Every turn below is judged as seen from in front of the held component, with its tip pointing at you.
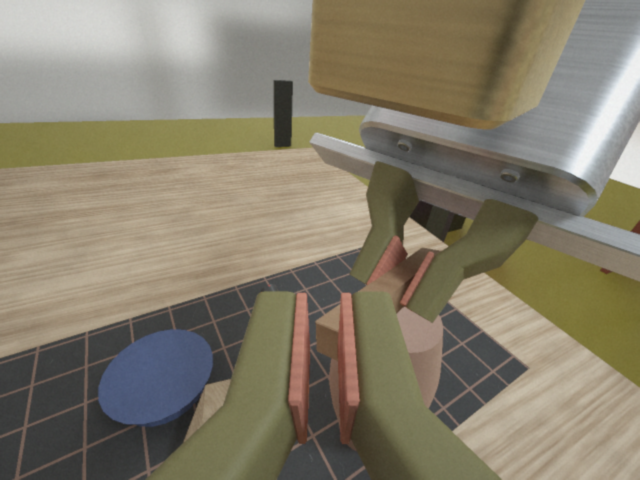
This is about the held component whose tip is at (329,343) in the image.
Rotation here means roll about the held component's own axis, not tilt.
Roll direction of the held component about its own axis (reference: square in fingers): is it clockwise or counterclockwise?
Counterclockwise
